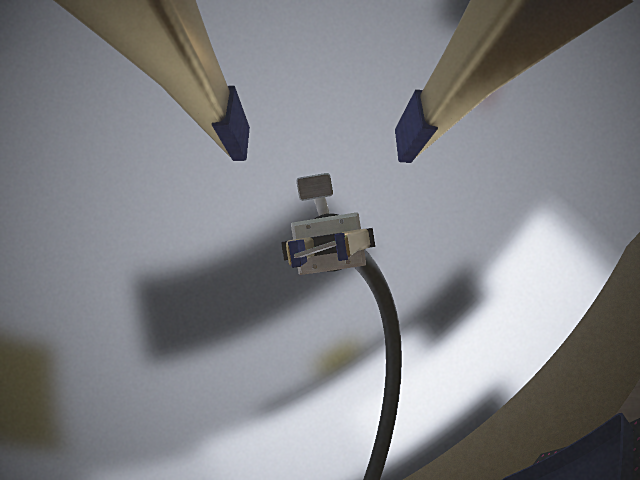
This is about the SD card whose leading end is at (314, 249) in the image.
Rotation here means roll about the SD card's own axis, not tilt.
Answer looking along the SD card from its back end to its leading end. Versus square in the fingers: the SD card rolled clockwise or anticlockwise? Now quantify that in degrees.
Clockwise, 10°
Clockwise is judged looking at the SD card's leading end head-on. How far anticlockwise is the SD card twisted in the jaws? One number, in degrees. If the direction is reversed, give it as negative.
+10
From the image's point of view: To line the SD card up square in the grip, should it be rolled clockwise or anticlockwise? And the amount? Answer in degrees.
Clockwise, 10°
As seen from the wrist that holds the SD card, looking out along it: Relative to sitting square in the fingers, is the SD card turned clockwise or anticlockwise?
Clockwise
